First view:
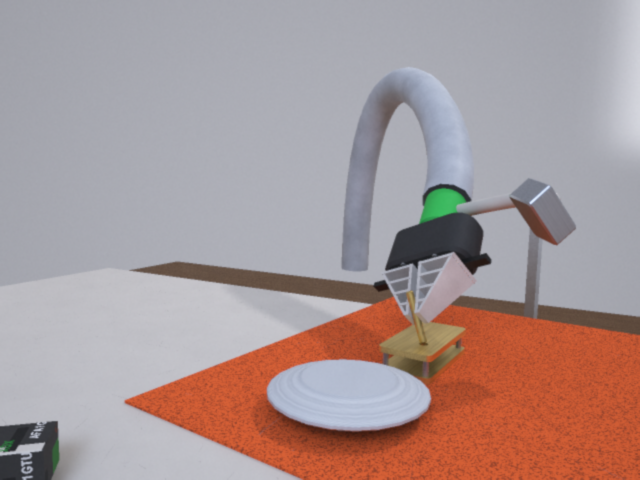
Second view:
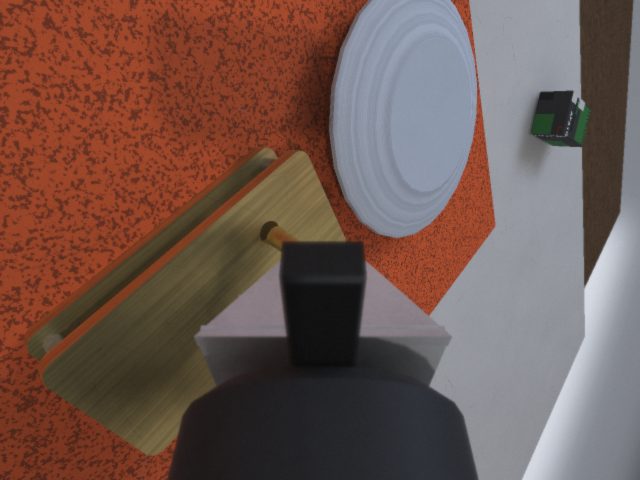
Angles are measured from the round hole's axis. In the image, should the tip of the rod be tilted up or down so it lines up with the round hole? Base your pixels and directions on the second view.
down
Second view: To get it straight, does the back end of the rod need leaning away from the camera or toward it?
Toward the camera
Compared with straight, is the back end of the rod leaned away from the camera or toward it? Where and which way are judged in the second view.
Away from the camera
